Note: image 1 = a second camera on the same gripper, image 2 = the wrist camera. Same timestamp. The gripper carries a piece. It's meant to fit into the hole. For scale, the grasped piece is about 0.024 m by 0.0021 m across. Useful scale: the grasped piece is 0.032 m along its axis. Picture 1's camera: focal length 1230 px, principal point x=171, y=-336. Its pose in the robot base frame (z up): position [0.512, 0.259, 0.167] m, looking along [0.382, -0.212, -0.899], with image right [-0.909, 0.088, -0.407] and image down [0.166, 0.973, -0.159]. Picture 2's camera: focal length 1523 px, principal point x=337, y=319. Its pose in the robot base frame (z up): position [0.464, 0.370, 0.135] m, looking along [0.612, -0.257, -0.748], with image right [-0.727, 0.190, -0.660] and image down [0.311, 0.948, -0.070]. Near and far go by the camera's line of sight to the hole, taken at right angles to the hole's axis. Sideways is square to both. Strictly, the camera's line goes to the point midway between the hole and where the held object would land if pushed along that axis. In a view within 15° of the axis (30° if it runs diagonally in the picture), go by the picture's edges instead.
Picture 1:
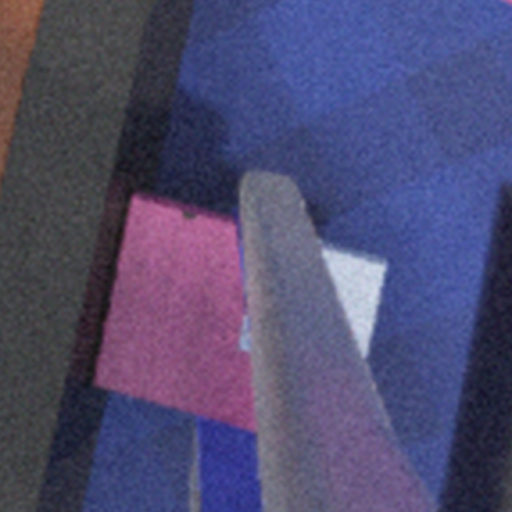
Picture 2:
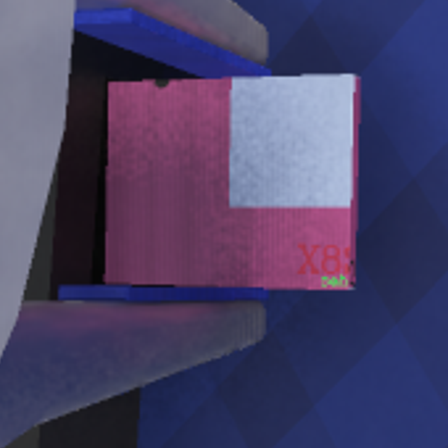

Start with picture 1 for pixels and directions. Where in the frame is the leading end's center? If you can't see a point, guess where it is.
x=114, y=286
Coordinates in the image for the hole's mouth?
x=110, y=283
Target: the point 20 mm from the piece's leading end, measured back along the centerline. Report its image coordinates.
x=269, y=330
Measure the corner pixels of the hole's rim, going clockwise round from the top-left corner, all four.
x=127, y=187, x=137, y=182, x=94, y=379, x=82, y=388
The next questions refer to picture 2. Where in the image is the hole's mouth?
x=107, y=182
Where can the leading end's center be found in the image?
x=110, y=183
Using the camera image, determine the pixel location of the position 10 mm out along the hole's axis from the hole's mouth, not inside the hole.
x=163, y=179
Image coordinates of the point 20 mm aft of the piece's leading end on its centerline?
x=258, y=183
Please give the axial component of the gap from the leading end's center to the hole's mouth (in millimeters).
1
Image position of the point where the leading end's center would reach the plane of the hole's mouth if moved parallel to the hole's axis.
x=107, y=183
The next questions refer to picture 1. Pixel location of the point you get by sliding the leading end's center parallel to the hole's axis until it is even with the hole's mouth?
x=110, y=284
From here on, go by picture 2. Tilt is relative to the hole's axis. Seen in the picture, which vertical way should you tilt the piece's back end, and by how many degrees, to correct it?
Up, 3°
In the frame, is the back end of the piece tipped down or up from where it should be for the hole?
down
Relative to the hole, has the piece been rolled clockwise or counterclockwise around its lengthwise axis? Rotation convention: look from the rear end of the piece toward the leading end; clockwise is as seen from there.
Counterclockwise
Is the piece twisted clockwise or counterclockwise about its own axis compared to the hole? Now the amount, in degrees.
5° counterclockwise
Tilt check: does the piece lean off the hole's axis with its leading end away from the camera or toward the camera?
Toward
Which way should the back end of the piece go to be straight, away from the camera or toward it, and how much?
Toward the camera, 17 degrees.
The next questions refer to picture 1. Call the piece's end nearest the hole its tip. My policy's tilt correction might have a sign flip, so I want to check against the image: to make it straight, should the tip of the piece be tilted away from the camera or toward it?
The tip should be tilted away from the camera.
